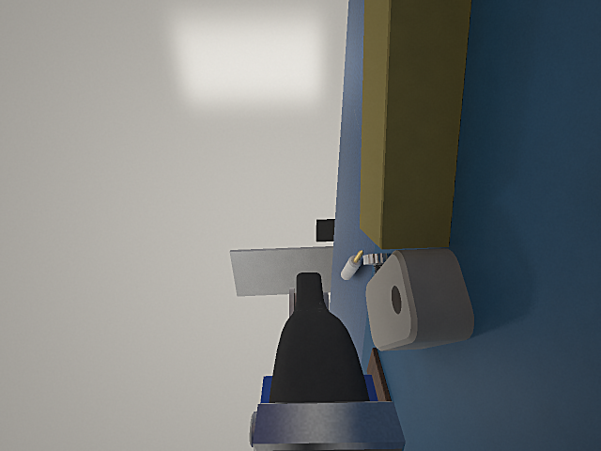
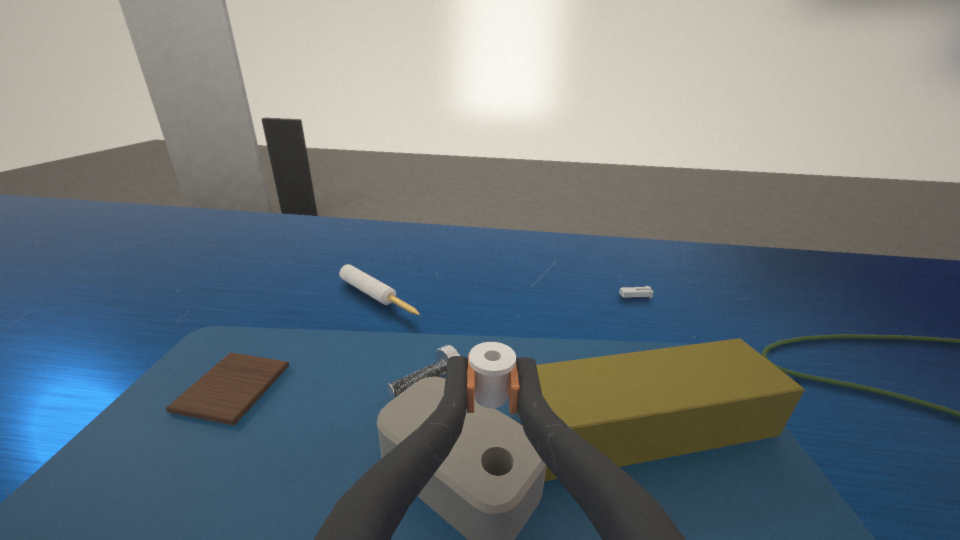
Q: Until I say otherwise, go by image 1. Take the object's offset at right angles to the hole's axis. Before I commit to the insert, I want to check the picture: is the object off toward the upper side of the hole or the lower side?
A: It's off toward the lower side in the picture.
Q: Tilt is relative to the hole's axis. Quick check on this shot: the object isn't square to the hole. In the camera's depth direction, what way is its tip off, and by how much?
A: Toward the camera, 2°
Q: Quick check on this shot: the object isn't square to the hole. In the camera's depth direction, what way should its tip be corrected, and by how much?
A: Away from the camera, 2°
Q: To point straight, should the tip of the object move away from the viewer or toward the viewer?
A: away
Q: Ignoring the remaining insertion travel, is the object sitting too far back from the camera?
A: Yes.
